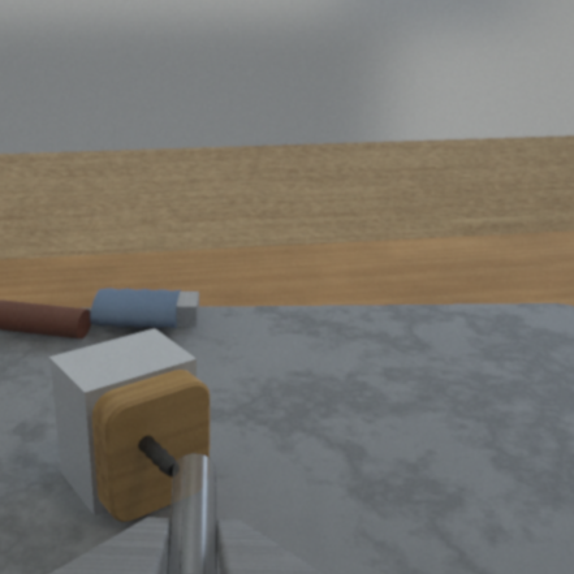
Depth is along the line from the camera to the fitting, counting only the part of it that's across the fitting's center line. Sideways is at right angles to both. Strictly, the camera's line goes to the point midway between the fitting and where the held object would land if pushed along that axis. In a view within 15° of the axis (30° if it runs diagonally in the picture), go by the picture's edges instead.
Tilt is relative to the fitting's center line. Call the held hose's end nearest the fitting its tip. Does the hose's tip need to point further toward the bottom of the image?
Yes
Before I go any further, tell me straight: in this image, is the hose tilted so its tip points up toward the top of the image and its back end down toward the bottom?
Yes
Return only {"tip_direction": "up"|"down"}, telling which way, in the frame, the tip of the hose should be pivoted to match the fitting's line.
{"tip_direction": "down"}
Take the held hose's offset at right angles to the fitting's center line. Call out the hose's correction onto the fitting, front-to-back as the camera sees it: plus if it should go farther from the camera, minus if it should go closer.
-2 mm
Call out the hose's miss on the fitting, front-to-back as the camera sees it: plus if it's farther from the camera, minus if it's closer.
+2 mm
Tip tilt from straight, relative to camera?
17° away from the camera.
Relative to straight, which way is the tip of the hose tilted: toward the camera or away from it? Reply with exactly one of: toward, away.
away
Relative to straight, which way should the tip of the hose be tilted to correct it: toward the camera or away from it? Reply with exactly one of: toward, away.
toward
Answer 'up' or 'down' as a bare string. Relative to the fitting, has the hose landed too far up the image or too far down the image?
up
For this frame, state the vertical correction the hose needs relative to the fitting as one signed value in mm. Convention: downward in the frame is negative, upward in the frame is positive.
-4 mm
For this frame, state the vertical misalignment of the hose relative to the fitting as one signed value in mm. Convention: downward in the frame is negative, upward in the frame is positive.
+4 mm
